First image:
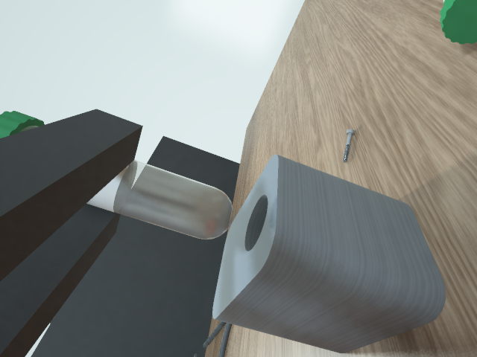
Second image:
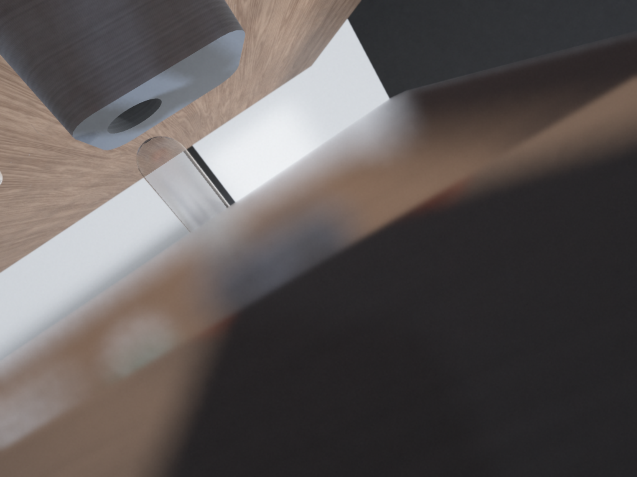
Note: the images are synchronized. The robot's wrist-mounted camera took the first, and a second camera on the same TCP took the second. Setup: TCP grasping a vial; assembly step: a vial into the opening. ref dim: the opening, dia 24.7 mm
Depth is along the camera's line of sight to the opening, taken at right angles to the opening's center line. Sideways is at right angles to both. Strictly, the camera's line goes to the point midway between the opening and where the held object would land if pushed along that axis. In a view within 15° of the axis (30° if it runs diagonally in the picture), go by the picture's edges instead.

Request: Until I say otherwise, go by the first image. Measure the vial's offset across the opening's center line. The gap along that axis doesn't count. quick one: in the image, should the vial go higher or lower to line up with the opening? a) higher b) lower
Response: a
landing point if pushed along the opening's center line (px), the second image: x=127, y=116
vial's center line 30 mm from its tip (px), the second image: x=195, y=201
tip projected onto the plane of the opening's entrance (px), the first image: x=256, y=228
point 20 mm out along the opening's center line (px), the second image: x=168, y=158
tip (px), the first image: x=231, y=220
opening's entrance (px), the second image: x=135, y=116
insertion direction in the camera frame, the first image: [0.93, 0.33, 0.15]
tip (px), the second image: x=147, y=140
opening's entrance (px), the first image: x=255, y=222
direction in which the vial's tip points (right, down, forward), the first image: [0.93, 0.33, 0.15]
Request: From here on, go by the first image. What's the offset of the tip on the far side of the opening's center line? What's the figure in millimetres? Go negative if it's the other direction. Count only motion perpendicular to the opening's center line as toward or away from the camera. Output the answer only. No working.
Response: -4.8
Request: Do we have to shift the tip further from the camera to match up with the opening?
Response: yes
